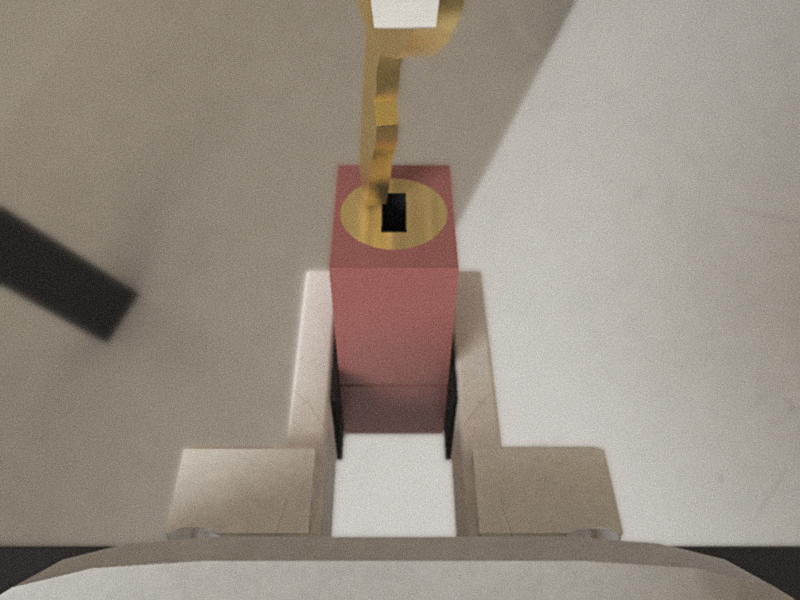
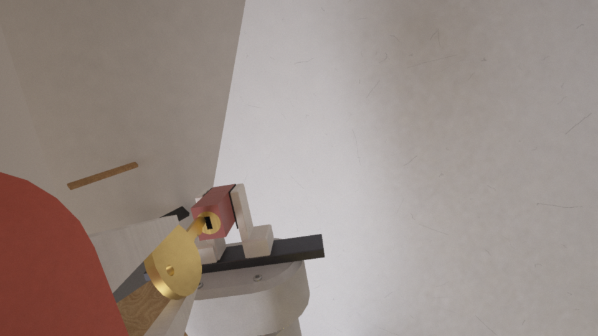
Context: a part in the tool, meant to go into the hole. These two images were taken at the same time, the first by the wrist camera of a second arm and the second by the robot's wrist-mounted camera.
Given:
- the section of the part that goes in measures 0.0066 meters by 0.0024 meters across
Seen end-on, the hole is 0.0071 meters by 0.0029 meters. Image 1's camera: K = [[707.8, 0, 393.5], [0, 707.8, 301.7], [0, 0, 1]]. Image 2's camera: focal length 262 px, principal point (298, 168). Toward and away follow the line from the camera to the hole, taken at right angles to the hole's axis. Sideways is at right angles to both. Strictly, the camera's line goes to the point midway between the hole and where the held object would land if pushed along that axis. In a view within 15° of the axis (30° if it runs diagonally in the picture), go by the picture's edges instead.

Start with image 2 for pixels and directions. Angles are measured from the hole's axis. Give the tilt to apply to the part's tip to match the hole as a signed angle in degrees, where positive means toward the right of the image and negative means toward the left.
+3°
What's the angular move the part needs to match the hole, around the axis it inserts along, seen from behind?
16 degrees clockwise
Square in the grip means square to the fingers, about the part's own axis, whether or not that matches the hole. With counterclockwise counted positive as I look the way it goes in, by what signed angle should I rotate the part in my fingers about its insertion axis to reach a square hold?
-16°
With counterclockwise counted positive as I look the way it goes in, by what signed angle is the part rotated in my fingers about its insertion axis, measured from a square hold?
16°
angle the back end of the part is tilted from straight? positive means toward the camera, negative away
+4°
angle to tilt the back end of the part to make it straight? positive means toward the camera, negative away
-4°
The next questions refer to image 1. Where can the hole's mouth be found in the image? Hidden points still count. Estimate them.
(393, 212)
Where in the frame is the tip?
(374, 199)
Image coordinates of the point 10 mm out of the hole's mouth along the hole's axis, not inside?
(393, 141)
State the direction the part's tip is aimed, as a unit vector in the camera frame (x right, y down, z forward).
[-0.08, 0.67, 0.74]
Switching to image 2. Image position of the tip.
(202, 220)
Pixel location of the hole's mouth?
(208, 222)
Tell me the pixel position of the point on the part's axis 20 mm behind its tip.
(189, 239)
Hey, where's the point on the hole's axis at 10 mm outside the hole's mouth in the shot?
(200, 232)
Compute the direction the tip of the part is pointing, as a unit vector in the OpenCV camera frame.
[-0.06, -0.23, 0.97]
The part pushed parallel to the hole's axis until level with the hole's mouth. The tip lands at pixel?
(203, 219)
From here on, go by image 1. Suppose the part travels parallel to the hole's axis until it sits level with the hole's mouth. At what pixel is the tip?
(374, 201)
